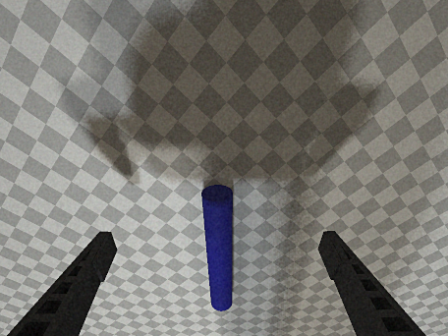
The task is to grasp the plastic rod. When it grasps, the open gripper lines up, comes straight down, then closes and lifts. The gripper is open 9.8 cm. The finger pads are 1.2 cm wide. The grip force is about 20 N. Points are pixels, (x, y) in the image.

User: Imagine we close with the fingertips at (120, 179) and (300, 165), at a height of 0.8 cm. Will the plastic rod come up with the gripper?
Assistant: No.
